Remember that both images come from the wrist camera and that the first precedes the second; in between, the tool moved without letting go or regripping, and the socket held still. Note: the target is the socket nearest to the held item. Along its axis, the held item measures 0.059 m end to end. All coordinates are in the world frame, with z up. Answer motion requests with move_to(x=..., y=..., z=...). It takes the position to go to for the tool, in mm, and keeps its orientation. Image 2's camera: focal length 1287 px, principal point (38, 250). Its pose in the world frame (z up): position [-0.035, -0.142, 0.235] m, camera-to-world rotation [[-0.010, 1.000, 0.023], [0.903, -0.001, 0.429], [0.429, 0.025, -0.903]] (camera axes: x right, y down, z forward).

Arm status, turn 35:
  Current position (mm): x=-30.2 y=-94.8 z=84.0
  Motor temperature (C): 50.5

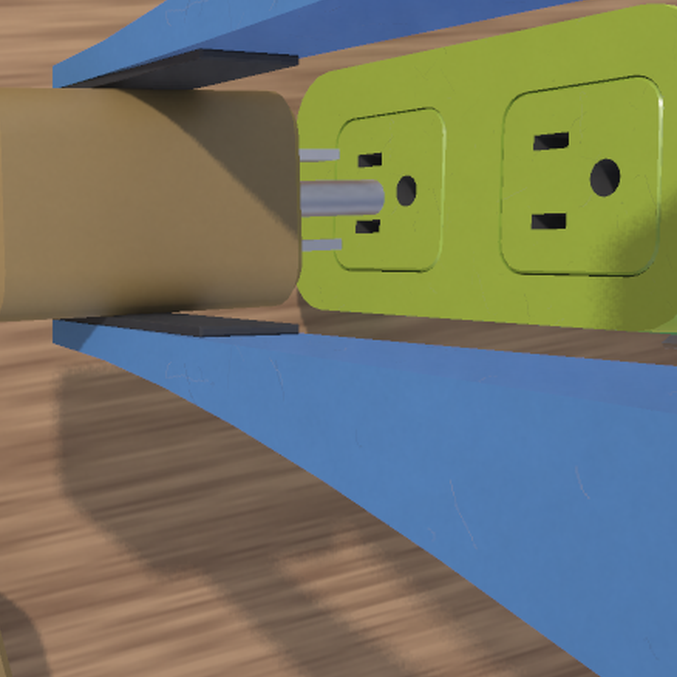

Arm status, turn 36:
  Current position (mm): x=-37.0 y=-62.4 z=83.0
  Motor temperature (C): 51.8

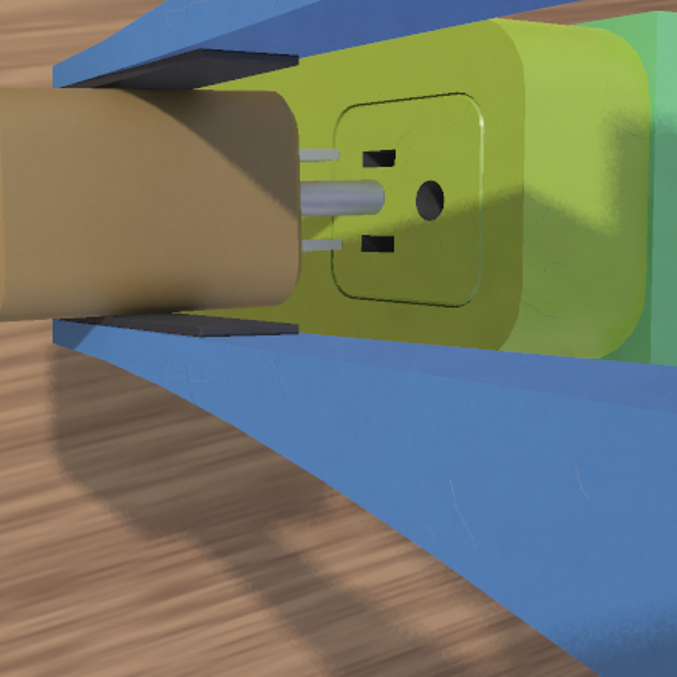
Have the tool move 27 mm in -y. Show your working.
Now at x=-37.0 y=-62.4 z=83.0
Move by x=0.0 y=-27.0 z=0.0
x: -37.0 + 0.0 = -37.0
y: -62.4 - 27.0 = -89.4
z: 83.0 + 0.0 = 83.0
Answer: move_to(x=-37.0, y=-89.4, z=83.0)

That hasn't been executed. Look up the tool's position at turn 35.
x=-30.2 y=-94.8 z=84.0
